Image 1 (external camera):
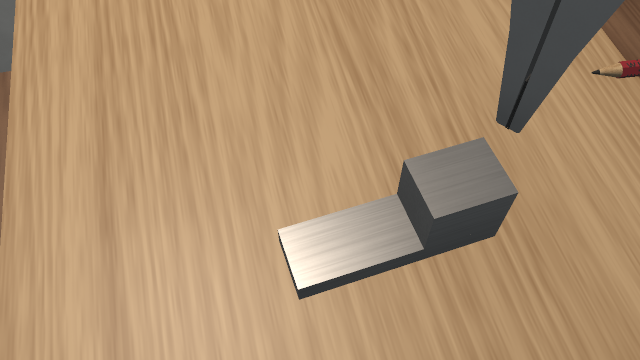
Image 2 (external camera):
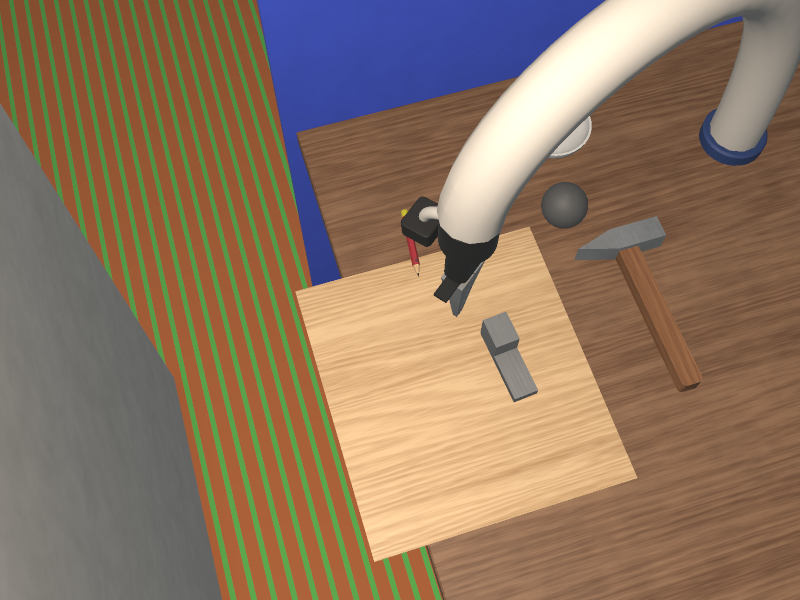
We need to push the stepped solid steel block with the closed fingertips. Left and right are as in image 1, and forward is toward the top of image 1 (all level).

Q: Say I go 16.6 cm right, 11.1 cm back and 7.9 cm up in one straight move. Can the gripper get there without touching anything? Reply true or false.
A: true
